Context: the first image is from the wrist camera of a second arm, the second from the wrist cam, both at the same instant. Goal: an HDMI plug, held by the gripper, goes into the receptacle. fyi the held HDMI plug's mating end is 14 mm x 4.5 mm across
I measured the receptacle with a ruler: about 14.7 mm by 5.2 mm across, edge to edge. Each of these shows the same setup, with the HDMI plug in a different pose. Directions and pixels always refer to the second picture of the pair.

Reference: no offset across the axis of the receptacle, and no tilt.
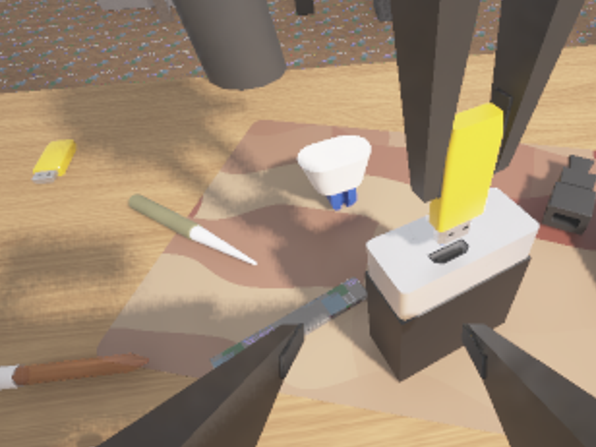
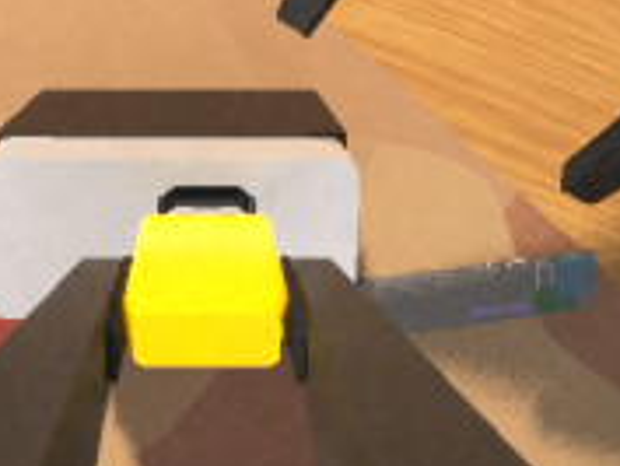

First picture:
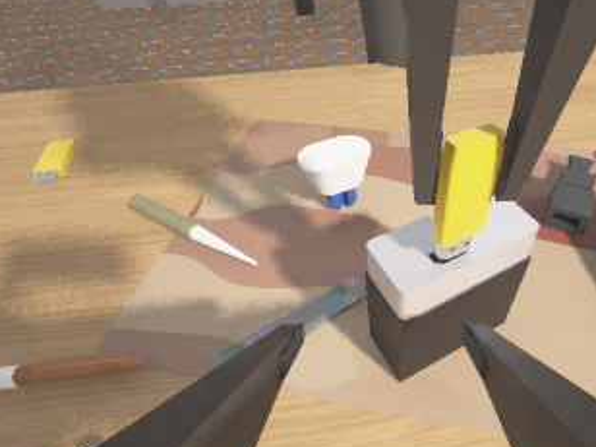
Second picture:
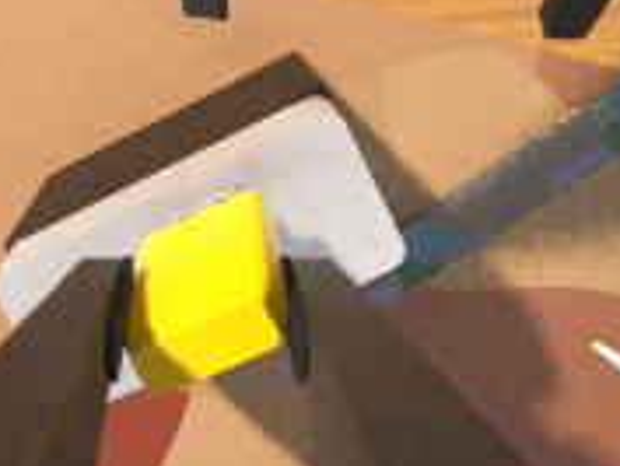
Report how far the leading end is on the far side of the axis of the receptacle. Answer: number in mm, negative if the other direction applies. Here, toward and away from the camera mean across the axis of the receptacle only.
-2.1

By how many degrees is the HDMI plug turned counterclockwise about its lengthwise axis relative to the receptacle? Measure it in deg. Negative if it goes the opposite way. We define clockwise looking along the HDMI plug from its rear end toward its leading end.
-1

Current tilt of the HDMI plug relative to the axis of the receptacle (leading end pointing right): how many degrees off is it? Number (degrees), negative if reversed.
1

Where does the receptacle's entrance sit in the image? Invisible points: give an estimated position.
(215, 220)
